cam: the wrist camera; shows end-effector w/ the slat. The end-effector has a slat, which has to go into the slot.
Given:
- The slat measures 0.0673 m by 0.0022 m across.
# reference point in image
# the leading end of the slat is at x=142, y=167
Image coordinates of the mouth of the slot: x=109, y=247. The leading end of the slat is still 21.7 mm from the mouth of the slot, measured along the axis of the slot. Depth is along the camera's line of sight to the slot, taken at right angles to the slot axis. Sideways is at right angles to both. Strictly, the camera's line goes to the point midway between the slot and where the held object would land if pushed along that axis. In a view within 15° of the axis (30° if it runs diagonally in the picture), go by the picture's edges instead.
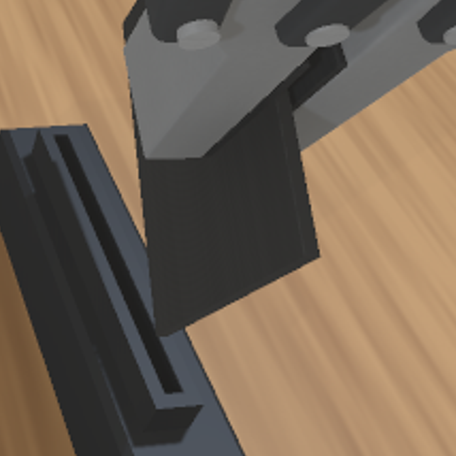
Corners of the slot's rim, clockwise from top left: x=53, y=135, x=67, y=134, x=182, y=391, x=165, y=393
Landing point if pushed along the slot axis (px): x=115, y=235

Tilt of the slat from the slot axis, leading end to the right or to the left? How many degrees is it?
10 degrees left

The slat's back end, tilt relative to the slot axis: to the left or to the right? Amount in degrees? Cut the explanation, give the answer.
10 degrees right

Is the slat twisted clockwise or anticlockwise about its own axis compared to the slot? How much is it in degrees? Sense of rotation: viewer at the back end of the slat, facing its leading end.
9 degrees clockwise

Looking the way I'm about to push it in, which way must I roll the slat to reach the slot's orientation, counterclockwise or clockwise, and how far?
Counterclockwise, 9°.

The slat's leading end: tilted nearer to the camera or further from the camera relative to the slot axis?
Further

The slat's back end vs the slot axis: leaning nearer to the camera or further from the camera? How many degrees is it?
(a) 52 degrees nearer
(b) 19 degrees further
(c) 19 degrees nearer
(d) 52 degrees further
c

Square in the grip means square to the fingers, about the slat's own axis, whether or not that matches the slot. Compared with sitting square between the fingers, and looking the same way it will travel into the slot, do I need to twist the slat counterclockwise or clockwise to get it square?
counterclockwise

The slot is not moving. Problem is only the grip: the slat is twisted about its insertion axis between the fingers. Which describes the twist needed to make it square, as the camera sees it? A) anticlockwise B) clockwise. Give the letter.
A

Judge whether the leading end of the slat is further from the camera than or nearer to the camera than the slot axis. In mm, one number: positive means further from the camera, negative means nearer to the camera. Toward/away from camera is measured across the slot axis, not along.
3.9

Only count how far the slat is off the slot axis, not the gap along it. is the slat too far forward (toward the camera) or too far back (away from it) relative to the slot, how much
too far back, 3.9 mm
